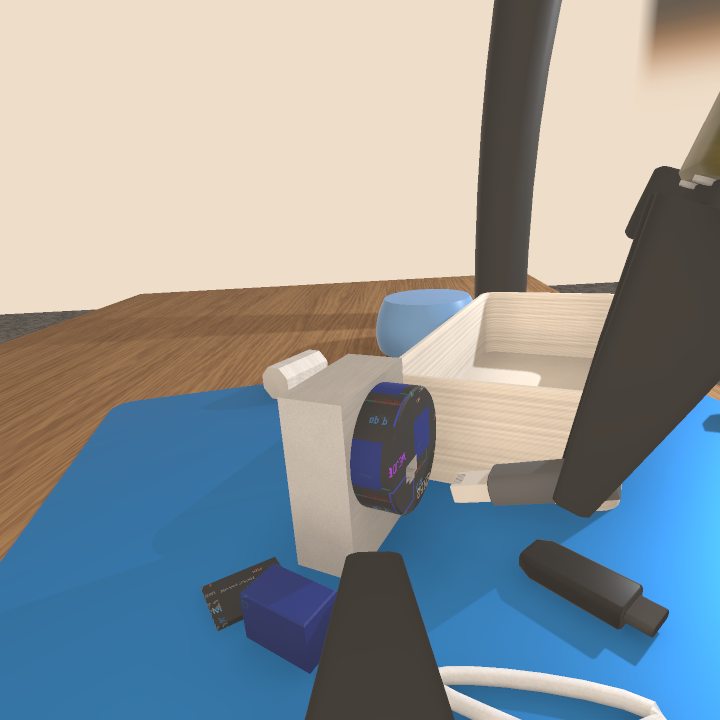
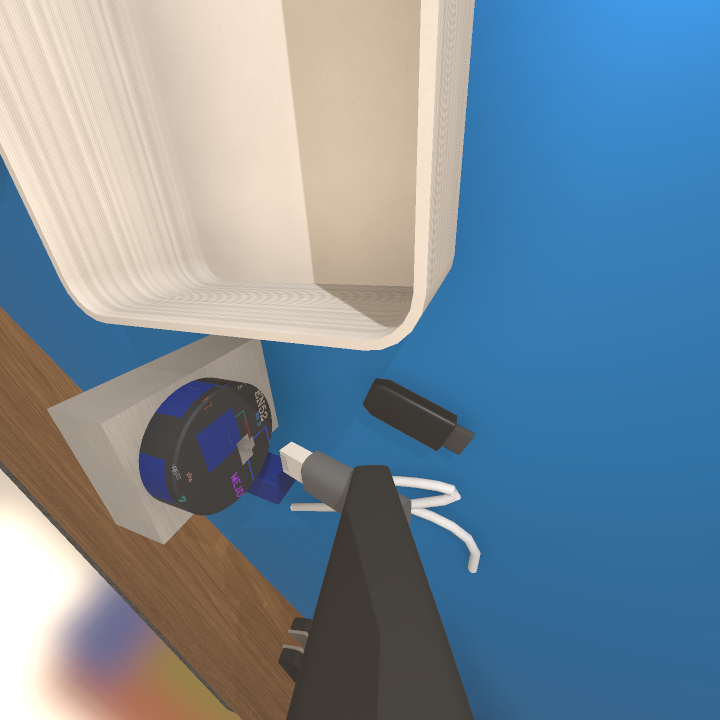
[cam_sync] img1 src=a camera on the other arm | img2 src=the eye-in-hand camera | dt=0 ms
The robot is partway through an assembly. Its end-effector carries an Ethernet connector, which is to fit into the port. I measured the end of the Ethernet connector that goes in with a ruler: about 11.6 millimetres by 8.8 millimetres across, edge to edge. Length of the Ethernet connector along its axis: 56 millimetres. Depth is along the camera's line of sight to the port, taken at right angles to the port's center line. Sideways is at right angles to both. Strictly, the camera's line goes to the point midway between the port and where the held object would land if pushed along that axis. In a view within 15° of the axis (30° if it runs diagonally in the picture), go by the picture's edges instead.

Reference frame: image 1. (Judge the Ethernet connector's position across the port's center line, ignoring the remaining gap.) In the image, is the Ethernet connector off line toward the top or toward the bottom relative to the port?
Toward the bottom
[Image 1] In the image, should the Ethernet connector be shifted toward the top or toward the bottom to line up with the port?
Toward the top
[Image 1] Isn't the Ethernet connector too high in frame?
No
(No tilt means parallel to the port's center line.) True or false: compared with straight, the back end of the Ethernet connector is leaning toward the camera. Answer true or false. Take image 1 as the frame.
true
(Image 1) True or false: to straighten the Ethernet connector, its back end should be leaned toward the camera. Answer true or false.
false
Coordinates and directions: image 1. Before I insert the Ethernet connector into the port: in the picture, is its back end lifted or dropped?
Lifted
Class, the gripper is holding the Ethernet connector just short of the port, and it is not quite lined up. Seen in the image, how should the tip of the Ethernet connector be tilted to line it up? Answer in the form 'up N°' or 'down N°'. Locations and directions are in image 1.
up 14°
